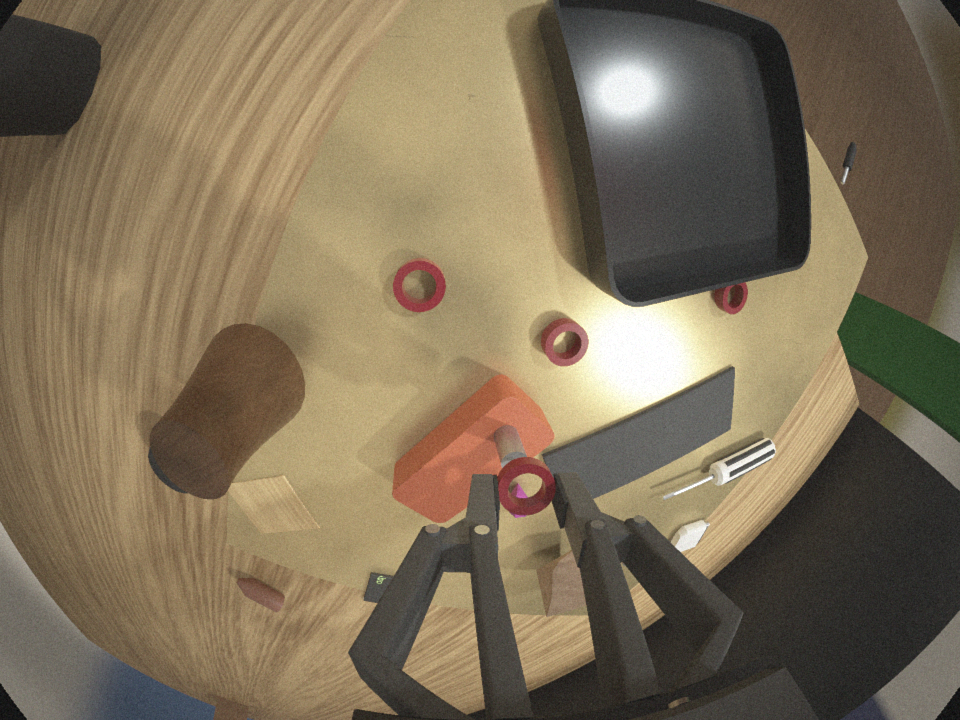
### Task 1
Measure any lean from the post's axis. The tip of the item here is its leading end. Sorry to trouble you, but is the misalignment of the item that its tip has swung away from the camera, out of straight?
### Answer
Yes
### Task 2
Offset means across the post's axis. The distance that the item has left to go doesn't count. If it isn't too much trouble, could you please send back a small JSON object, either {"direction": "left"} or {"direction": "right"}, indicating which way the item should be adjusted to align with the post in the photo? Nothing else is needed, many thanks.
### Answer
{"direction": "left"}
